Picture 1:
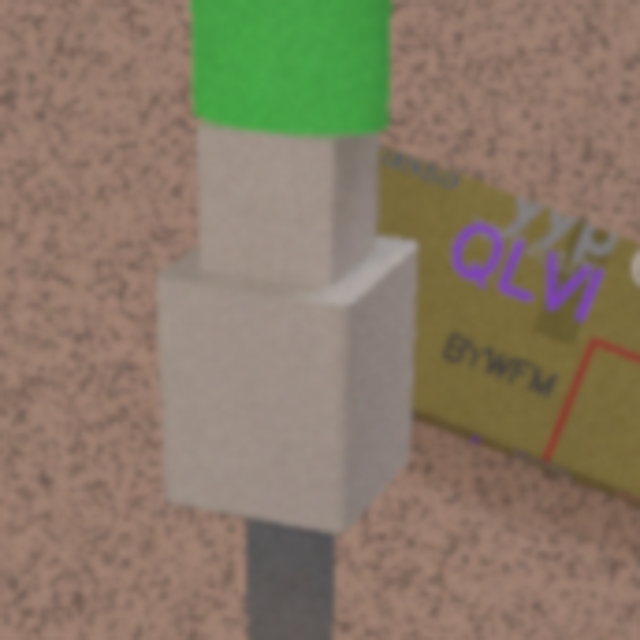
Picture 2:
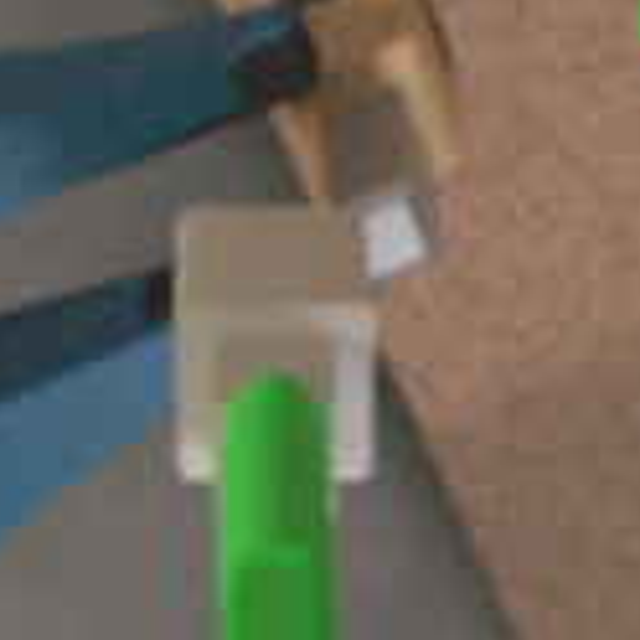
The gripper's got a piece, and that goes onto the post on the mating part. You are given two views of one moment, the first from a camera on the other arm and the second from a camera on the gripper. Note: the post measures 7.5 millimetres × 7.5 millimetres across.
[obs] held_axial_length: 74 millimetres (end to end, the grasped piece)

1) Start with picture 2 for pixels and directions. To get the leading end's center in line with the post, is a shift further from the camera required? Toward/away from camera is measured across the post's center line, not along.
no
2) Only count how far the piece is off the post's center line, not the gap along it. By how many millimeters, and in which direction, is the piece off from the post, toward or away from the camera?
3 mm away from the camera
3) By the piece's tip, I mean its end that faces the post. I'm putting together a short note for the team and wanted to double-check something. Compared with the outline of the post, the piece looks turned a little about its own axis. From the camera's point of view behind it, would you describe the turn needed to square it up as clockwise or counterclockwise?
Counterclockwise
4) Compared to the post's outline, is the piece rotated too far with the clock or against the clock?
with
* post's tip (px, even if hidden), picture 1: [290, 441]
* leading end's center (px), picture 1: [289, 481]
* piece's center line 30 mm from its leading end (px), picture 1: [289, 86]
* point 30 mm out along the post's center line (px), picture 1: [290, 69]
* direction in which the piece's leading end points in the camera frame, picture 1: [0.00, 0.84, 0.55]
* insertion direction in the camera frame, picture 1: [0.00, 0.84, 0.55]
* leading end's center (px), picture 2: [273, 291]
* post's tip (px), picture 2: [385, 241]
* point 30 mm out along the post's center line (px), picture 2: [401, 419]
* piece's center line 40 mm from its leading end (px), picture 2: [276, 546]
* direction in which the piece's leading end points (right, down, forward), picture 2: [0.00, -0.63, 0.78]
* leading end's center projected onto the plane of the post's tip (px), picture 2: [273, 285]
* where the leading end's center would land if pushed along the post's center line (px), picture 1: [289, 493]
